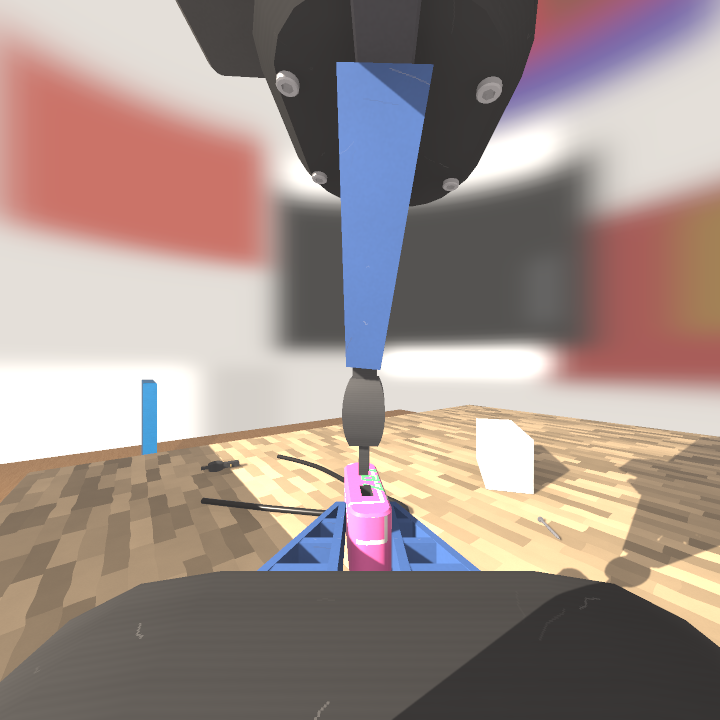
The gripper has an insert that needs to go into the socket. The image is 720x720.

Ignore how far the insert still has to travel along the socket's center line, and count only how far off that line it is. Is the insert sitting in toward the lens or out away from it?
in
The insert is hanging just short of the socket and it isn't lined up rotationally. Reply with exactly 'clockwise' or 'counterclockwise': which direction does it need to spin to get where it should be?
counterclockwise
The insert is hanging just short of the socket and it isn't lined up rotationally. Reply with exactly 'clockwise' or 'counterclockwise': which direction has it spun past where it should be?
clockwise
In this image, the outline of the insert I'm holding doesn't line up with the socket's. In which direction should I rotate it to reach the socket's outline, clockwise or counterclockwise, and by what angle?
Counterclockwise, 9.5°.
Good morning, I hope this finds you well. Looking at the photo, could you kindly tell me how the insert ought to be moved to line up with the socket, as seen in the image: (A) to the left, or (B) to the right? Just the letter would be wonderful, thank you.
B
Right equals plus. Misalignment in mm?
-1 mm
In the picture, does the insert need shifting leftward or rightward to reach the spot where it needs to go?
It needs shifting rightward.
